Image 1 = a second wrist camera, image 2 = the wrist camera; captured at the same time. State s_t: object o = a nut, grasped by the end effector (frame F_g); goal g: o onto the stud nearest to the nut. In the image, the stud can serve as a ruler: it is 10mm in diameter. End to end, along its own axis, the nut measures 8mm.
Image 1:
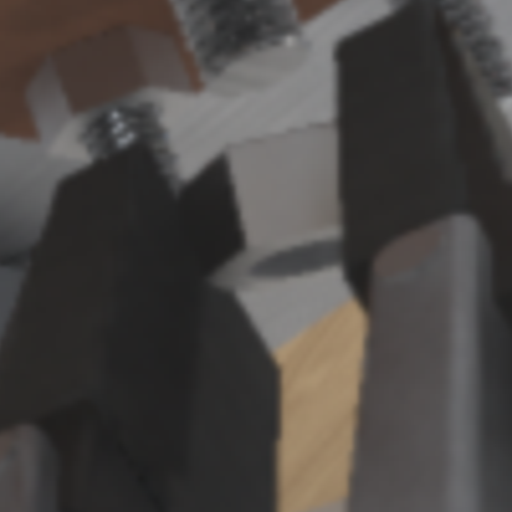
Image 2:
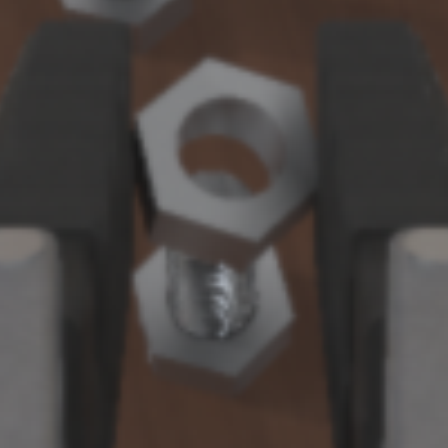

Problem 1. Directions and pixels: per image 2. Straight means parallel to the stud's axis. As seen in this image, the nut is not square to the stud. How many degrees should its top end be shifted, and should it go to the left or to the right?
9 degrees, to the left
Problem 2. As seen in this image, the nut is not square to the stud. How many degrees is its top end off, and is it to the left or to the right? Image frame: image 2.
9 degrees, to the right
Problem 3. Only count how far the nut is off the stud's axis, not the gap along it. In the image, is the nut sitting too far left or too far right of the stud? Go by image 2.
Right
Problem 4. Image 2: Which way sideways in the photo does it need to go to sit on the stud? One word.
left
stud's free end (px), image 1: (259, 70)
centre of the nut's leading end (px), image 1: (286, 160)
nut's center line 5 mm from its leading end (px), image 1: (299, 217)
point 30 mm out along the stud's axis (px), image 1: (394, 402)
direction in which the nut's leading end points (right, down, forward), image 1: [-0.23, -0.88, 0.42]
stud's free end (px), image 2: (211, 214)
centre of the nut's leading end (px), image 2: (218, 183)
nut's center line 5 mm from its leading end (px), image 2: (225, 162)
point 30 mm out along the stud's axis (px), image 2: (209, 78)
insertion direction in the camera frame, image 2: [0.00, 0.58, 0.81]
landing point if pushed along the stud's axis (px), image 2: (218, 217)
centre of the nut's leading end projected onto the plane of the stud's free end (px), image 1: (251, 73)
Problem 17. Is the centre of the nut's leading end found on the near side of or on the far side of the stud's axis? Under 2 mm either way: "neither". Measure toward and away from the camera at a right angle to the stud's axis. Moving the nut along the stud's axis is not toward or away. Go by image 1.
neither
